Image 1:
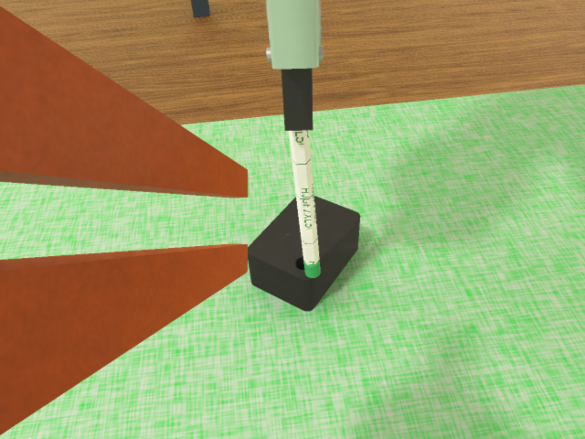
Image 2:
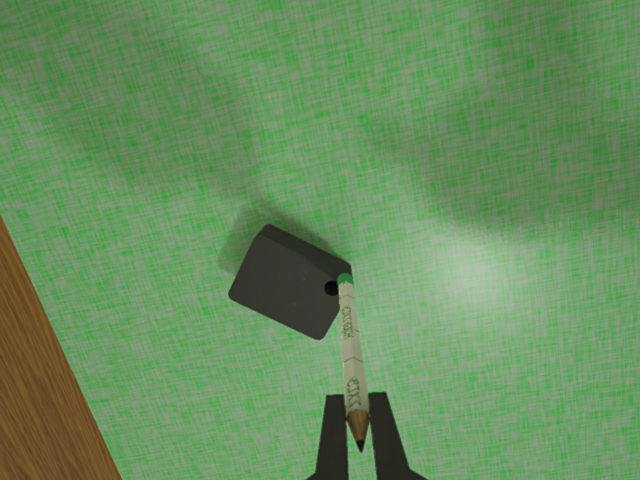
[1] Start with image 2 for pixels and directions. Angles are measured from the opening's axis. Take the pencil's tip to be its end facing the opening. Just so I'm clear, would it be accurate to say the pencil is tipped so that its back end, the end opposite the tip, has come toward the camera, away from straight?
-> No
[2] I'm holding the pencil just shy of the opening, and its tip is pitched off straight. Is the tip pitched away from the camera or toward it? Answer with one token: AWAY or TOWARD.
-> TOWARD
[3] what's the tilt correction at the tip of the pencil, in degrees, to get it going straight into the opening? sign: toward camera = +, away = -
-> -3°
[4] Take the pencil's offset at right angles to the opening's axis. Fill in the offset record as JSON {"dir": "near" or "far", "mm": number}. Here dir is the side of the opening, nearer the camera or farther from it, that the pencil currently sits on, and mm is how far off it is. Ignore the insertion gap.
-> {"dir": "near", "mm": 5.5}
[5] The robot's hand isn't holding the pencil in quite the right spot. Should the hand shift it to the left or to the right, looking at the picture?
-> It should shift it to the left.
